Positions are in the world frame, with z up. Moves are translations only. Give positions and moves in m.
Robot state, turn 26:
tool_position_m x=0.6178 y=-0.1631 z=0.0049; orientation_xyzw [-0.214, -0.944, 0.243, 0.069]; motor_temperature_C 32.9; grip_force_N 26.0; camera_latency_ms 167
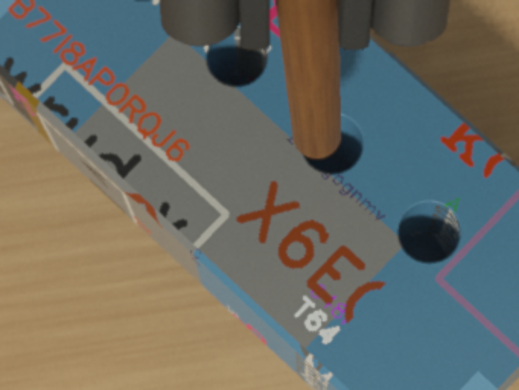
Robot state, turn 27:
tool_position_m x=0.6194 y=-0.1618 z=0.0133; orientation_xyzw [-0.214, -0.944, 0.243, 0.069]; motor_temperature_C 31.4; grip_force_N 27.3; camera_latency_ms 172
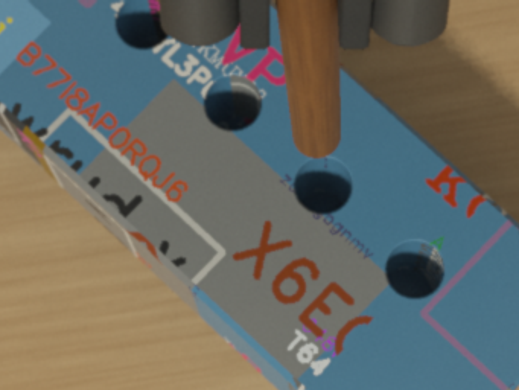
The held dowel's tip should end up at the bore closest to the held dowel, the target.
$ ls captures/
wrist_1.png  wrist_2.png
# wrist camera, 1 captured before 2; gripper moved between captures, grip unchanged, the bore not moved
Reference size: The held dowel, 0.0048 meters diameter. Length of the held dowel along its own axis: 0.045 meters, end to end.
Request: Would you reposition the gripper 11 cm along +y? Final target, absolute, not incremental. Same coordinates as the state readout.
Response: x=0.6194 y=-0.0518 z=0.0133
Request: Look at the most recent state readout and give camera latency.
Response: 172 ms
